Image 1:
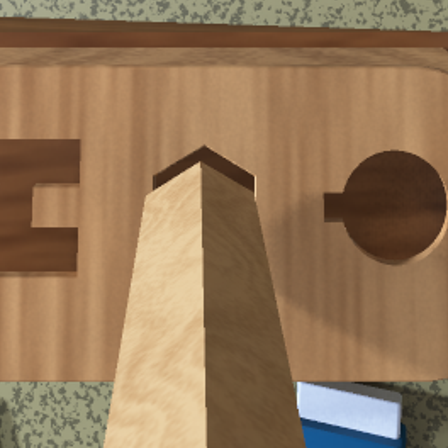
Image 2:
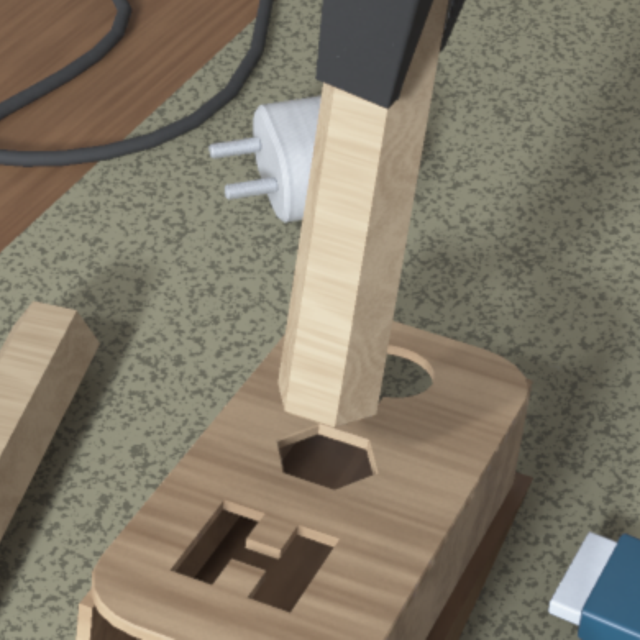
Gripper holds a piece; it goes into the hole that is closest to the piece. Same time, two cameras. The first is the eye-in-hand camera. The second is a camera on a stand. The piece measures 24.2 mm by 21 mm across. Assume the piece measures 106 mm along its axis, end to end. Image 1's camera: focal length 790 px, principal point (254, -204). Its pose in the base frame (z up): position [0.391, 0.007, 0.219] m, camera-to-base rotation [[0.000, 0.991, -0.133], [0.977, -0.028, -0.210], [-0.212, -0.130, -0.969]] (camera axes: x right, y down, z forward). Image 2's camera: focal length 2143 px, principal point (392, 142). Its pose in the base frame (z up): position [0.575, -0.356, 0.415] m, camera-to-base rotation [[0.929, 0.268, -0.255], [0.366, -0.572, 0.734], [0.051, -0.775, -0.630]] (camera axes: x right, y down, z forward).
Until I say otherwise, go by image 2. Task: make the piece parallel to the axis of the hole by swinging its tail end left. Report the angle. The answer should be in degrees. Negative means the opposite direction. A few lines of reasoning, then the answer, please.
Leading end at (326, 402)
50 mm back along its center line: (358, 206)
If it were straight, that would be at (352, 212)
The difference has a component of 4.9 px right
At about 4.61 px/mm, that's 4.9 / 4.61 = 1.1 mm
Its tail end leans asin(1.1 / 50) = 1° that way, so its leading end points left
=> 1

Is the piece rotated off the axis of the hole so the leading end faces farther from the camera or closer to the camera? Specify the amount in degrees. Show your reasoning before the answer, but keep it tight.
Leading end at (326, 402)
50 mm back along its center line: (358, 206)
If it were straight, that would be at (352, 212)
The difference has a component of 8.0 px farther from the camera
At about 2.25 px/mm, that's 8.0 / 2.25 = 3.6 mm
Its tail end leans asin(3.6 / 50) = 4° that way, so its leading end points closer to the camera
=> Closer, 4 degrees

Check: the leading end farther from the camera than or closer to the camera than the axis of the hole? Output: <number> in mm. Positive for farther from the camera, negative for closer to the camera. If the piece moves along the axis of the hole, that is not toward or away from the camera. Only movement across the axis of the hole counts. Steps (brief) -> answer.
Image 2: leading end at (326, 402), hole at (326, 456)
Image 1: leading end at (199, 224), hole at (204, 207)
Let g be the gap along the axis, d the offset away from image 2's camera, and s the offset to the right in image 2
s ≈ -1.8 mm
In image 2 it looks 11.8 mm out along the axis: 0.81 g + 0.59 d = 11.8
In image 1 it looks -0.4 mm across the axis (right is positive): 0.89 d + 0.45 s = -0.4
Solving: g = 14.2 mm, d = 0.5 mm
=> 0.5

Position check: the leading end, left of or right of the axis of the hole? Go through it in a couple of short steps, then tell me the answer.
Leading end at (326, 402), hole at (326, 456)
Gap along the axis ≈ 14.2 mm
Pushed straight in, it lands at (319, 453)
Its miss has a component of 8.0 px left
Scale that way ≈ 4.35 px/mm
Offset = 8.0 / 4.35 = 1.8 mm
=> Left

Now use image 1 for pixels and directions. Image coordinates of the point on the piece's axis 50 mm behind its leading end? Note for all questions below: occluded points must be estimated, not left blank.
(202, 377)

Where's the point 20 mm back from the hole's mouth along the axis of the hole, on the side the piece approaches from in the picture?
(197, 248)

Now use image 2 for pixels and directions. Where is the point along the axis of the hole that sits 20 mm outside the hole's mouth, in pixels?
(336, 384)

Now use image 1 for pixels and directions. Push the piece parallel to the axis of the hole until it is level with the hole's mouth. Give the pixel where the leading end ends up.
(204, 197)

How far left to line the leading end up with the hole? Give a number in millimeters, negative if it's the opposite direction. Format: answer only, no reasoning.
-0.4

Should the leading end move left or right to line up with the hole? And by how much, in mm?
Right, 0.4 mm
